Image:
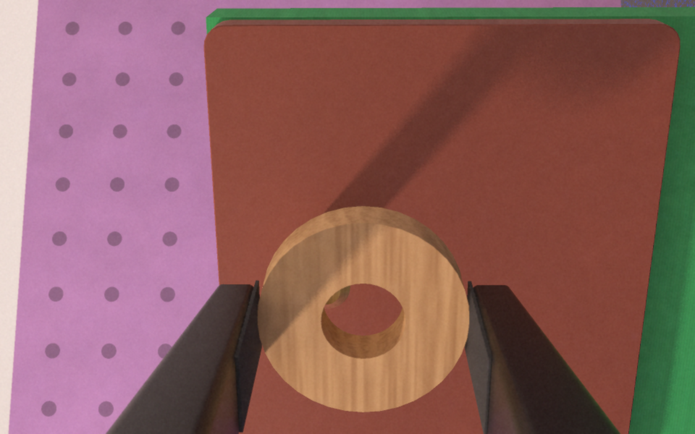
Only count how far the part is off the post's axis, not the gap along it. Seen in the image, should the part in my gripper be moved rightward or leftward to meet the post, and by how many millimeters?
Leftward, 7.7 mm
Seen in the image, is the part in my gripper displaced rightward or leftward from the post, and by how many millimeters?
Rightward, 7.7 mm
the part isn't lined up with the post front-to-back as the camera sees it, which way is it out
back, away from the camera
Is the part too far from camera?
Yes
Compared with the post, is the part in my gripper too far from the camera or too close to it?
It's too far from the camera.
